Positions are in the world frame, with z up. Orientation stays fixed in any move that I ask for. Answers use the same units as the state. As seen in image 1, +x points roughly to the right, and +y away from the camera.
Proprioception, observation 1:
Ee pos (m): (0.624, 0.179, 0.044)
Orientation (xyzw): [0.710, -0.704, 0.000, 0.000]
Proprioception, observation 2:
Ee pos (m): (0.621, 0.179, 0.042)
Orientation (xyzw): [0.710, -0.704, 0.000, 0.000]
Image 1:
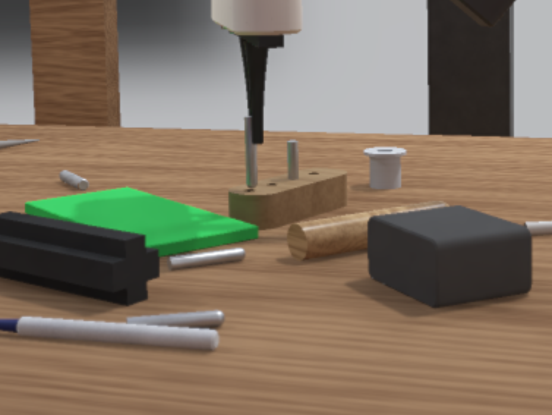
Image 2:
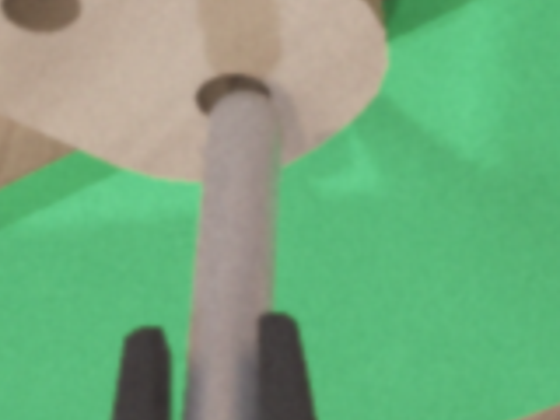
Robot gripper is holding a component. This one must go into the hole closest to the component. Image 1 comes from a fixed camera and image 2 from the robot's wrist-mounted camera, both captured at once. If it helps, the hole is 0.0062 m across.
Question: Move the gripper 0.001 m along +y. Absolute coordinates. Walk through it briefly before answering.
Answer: Now at (0.621, 0.179, 0.042)
Move by (0.000, 0.001, 0.000)
x: 0.621 + 0.000 = 0.621
y: 0.179 + 0.001 = 0.180
z: 0.042 + 0.000 = 0.042
So: (0.621, 0.180, 0.042)
